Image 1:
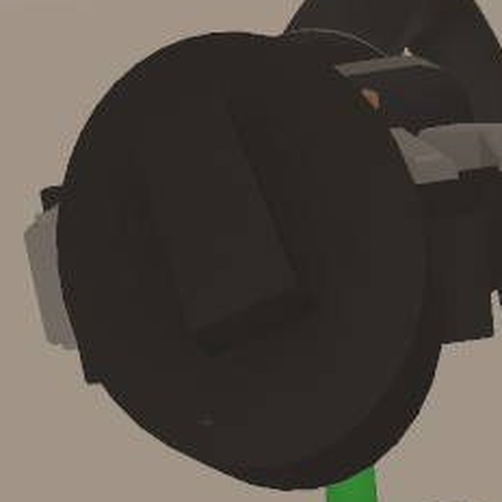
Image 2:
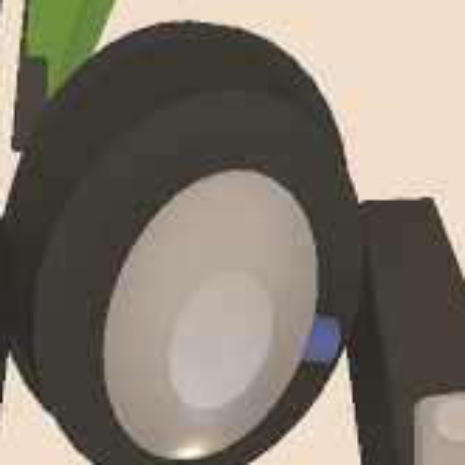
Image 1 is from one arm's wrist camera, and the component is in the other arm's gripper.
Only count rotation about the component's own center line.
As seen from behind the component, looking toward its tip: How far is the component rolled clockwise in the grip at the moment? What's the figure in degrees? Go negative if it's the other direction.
15.3

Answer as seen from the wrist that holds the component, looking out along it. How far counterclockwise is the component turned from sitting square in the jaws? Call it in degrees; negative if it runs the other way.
-15.3

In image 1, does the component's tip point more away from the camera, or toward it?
Toward
